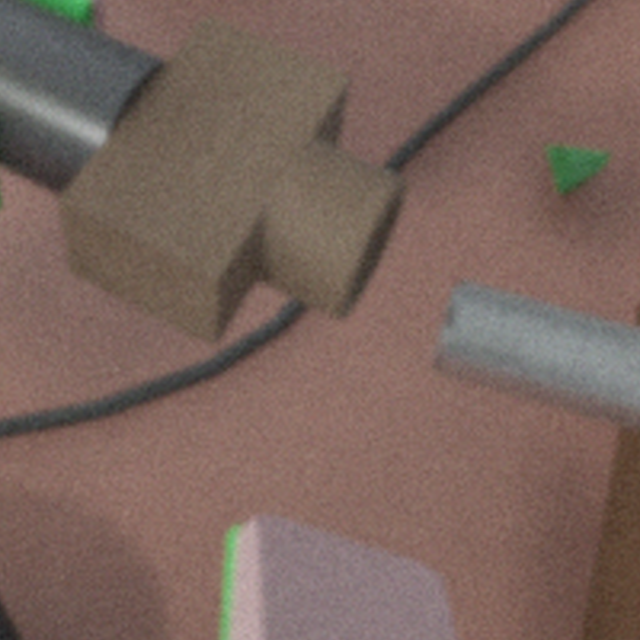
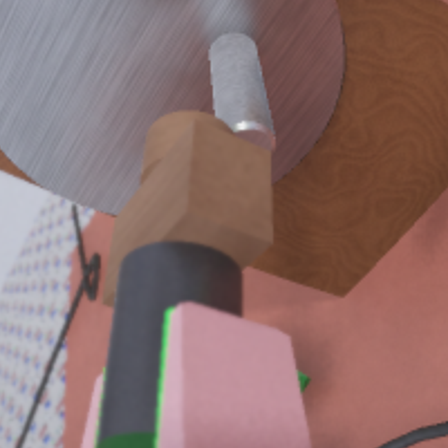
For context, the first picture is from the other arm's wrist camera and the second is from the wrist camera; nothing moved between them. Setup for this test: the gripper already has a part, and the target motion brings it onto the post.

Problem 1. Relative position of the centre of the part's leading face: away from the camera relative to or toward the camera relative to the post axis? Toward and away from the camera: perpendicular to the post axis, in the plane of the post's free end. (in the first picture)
toward
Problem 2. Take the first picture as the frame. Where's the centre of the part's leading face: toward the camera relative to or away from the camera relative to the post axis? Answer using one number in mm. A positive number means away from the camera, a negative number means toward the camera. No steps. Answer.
-12.9
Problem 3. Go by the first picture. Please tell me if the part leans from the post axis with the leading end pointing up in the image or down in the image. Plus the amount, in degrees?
down, 8°
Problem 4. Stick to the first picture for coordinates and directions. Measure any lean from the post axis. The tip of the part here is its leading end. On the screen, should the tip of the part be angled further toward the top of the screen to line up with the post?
Yes
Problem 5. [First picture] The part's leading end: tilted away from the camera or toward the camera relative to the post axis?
toward
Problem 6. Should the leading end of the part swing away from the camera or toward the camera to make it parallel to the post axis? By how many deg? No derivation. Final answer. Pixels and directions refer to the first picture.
away, 5°
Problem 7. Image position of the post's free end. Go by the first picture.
[442, 324]
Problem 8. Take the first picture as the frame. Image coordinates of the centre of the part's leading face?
[375, 251]
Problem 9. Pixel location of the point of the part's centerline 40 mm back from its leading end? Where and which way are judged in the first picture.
[51, 100]
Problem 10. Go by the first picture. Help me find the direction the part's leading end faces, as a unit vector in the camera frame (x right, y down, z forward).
[0.89, 0.39, -0.21]
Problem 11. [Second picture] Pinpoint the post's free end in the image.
[247, 148]
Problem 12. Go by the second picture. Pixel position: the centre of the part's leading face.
[191, 142]
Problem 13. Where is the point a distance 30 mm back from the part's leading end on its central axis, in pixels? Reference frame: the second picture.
[180, 285]
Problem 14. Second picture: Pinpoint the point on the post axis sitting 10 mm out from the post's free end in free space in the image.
[252, 181]
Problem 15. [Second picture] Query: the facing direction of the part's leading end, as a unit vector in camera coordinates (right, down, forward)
[0.00, -0.61, 0.79]
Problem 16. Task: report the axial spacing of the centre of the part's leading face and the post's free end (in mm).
9.2 mm
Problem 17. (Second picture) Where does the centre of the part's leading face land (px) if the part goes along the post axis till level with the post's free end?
[190, 113]
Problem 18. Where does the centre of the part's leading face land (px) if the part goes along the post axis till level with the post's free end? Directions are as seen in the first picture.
[461, 275]
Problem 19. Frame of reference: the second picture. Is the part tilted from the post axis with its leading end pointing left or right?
right
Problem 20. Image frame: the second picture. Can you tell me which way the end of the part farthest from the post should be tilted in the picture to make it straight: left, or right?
Right
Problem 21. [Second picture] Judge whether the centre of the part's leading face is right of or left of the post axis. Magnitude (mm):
left, 10.3 mm
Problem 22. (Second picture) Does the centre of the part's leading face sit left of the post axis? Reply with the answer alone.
yes
